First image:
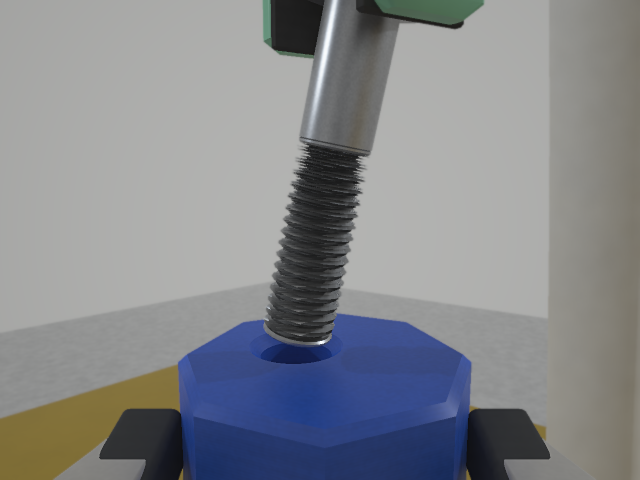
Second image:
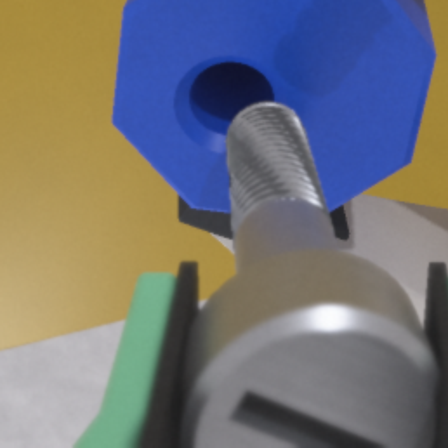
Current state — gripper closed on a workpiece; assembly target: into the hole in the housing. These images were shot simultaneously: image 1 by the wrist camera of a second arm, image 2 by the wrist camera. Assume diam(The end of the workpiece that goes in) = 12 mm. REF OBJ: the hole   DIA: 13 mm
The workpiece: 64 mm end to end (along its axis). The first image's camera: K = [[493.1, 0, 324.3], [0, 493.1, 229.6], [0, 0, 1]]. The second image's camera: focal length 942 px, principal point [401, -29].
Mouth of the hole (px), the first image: [296, 344]
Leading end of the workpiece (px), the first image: [297, 332]
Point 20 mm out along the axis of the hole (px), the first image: [295, 235]
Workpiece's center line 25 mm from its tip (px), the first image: [326, 187]
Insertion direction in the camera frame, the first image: [0.00, 0.99, 0.15]
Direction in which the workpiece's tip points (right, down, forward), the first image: [-0.20, 0.96, 0.18]
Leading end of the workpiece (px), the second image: [265, 137]
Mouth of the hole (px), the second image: [230, 106]
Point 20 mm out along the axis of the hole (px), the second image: [215, 182]
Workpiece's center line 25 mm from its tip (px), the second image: [279, 217]
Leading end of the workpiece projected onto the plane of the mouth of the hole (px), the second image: [267, 122]
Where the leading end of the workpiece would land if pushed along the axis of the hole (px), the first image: [297, 358]
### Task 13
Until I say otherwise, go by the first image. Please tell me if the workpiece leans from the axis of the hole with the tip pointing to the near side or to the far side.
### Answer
Far side
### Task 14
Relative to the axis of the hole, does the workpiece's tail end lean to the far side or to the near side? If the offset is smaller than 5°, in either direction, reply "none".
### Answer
none
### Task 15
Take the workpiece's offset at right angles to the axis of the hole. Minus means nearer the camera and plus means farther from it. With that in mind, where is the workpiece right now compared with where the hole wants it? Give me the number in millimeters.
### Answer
-6.2 mm
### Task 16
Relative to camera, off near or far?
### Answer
Near
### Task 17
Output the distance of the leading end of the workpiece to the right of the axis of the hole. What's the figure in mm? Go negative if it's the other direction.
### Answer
0.1
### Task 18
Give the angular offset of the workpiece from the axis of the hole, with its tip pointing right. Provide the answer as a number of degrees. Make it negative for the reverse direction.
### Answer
-11
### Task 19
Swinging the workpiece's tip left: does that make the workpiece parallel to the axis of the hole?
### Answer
No
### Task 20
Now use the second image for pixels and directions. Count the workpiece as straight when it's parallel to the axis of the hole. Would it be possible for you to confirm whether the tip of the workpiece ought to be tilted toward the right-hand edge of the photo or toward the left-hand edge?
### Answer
It ought to be tilted toward the right-hand edge.
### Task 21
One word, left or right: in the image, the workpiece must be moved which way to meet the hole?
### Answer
left
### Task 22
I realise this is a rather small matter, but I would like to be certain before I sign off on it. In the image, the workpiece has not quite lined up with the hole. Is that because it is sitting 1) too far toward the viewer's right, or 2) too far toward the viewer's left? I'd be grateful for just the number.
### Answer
1
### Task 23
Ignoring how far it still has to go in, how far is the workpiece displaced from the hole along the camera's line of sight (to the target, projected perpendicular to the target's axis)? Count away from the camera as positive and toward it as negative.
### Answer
+1.9 mm
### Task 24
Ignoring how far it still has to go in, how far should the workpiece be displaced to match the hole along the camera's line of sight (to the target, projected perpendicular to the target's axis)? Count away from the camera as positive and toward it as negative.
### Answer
-1.9 mm
